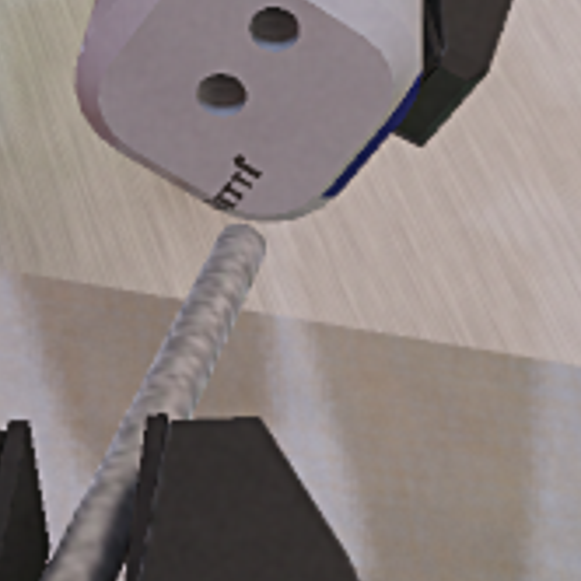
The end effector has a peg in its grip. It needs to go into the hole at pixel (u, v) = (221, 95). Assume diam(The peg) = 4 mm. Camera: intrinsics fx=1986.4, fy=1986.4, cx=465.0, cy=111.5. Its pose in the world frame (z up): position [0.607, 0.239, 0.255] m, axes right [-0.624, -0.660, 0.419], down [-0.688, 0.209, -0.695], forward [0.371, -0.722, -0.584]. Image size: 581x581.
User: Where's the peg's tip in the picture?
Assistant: [241, 246]

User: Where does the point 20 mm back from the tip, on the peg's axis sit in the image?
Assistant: [182, 368]

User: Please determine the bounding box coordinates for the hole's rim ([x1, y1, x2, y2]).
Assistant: [196, 73, 246, 116]

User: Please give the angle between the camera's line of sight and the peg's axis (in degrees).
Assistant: 28°

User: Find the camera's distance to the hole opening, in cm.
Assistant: 17.7 cm

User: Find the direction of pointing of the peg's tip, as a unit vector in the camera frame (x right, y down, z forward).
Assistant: [0.10, -0.36, 0.93]

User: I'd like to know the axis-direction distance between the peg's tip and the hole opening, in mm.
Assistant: 22 mm

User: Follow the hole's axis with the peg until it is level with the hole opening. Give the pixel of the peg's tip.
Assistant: [260, 101]

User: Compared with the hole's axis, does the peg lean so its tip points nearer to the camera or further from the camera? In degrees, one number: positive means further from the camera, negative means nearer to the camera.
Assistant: 8

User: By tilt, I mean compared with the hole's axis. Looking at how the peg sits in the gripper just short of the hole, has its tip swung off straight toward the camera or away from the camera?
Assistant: Its tip has swung 8° away from the camera.

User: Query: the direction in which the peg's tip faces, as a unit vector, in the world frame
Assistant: [0.53, -0.81, -0.25]

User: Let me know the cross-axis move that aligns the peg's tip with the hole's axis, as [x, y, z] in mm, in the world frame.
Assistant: [2.3, 2.4, -0.8]

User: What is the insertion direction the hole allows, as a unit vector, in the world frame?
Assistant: [0.69, -0.71, -0.15]

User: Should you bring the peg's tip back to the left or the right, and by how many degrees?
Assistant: The left, 9°

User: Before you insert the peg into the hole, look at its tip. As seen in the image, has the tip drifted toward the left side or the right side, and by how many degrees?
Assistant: The right side, 9 degrees
